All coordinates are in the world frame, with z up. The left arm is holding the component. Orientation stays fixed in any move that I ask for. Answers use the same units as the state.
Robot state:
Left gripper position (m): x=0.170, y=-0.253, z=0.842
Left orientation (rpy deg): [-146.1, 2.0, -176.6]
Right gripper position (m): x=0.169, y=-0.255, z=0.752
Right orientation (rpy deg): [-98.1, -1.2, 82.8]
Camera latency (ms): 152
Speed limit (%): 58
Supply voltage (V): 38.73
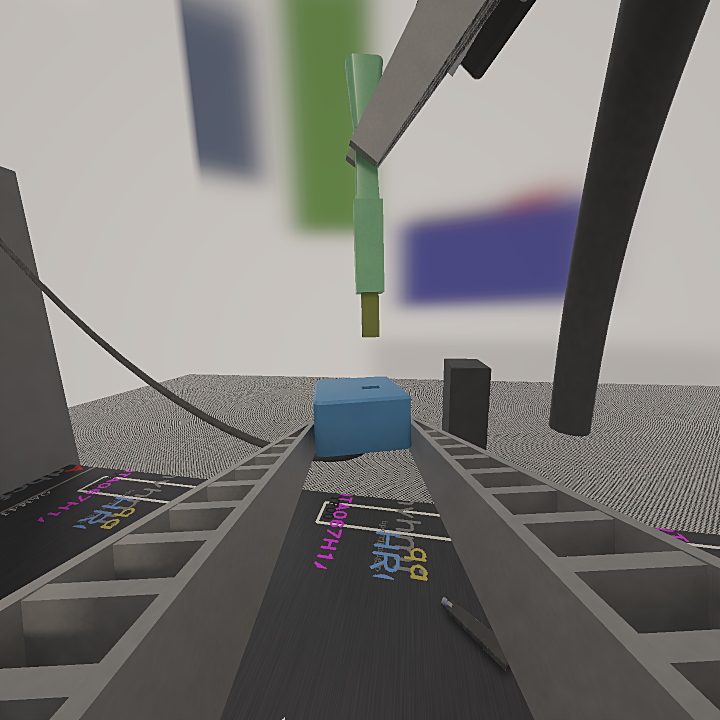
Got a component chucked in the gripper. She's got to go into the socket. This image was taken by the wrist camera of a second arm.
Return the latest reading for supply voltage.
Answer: 38.73 V
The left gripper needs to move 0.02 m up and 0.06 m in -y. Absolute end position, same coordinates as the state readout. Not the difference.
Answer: x=0.170, y=-0.313, z=0.862
